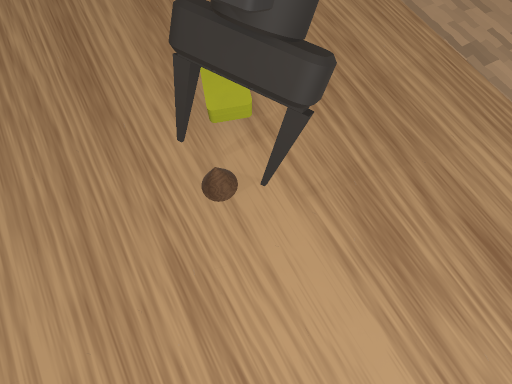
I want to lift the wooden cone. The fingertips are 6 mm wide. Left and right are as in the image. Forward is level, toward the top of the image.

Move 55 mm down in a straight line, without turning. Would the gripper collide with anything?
Yes
